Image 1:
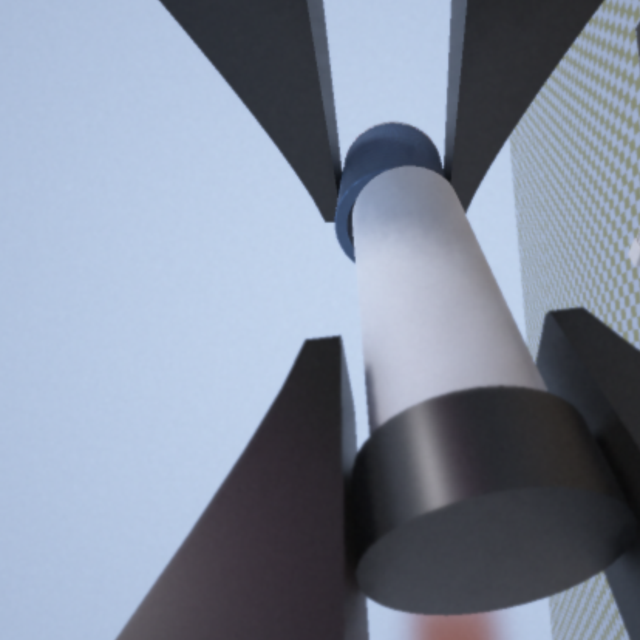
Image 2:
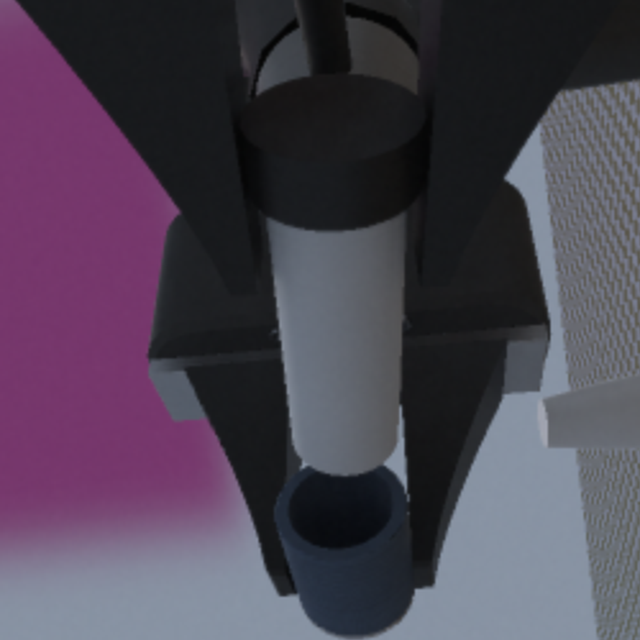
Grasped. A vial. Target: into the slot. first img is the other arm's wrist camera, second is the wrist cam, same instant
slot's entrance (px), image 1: [395, 228]
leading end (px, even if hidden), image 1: [406, 216]
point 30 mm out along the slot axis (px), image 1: [397, 300]
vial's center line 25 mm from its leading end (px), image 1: [423, 282]
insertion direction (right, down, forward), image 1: [-0.02, -0.64, 0.77]
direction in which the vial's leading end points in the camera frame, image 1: [-0.11, -0.64, 0.76]
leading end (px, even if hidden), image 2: [345, 437]
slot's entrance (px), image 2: [340, 504]
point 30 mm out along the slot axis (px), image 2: [322, 413]
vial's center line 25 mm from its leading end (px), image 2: [342, 353]
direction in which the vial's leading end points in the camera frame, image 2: [0.04, 0.65, 0.76]
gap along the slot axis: 12.2 mm
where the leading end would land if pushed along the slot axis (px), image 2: [351, 472]
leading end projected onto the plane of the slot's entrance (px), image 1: [404, 192]
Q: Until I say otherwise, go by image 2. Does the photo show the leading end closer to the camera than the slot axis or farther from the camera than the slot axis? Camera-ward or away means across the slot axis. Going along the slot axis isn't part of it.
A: farther
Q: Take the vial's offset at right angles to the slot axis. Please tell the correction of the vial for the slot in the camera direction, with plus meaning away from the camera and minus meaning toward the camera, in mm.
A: -9.0 mm
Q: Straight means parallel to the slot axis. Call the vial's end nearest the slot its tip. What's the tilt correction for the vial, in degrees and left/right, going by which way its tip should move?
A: 5° right
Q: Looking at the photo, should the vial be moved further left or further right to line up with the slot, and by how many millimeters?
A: Further left, 3.8 mm
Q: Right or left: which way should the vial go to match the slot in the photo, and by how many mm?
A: Left, 3.8 mm
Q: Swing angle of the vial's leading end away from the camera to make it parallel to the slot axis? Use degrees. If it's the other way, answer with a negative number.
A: -1
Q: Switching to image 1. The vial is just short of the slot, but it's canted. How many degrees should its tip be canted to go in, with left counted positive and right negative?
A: -5°
